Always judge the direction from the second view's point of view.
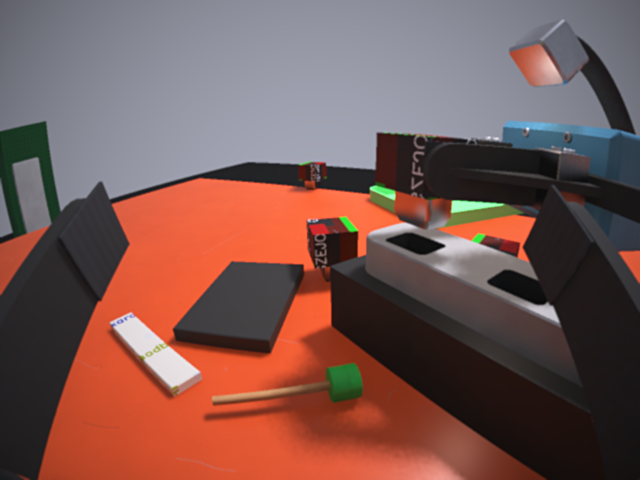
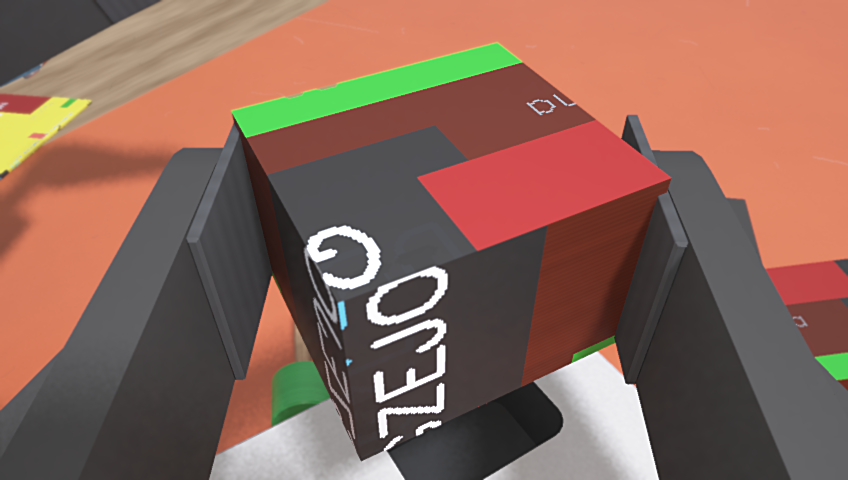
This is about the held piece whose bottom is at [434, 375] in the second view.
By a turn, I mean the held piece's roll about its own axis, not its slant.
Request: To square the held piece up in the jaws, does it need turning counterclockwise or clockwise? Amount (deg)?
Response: Clockwise, 28°

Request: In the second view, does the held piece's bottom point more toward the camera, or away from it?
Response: Away

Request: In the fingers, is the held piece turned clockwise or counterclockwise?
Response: Counterclockwise
